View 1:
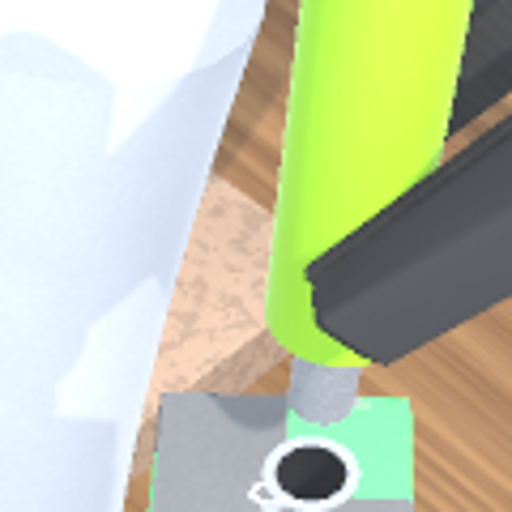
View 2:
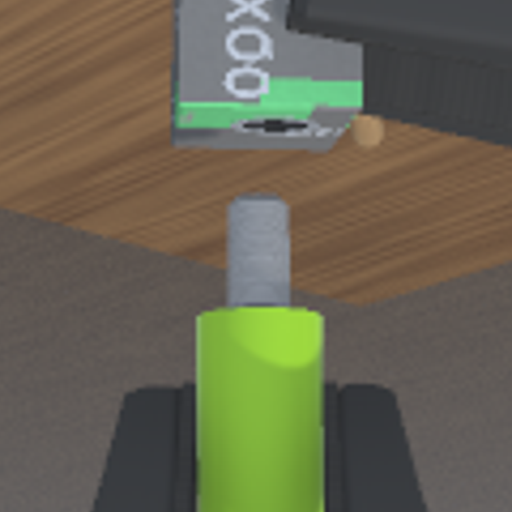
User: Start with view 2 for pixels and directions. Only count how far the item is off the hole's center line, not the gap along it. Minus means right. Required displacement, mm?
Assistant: -1.5 mm

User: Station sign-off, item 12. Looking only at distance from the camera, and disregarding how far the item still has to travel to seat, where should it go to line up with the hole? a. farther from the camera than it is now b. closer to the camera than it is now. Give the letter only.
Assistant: a

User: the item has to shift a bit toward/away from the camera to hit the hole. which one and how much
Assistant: away, 0.7 mm

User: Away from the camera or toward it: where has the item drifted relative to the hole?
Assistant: Toward it

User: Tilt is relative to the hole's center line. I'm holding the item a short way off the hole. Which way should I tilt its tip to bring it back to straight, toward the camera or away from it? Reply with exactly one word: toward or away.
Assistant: toward

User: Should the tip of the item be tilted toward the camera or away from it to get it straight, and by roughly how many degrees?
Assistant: Toward the camera, 5°

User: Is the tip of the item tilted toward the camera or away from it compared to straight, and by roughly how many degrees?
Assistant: Away from the camera, 5°
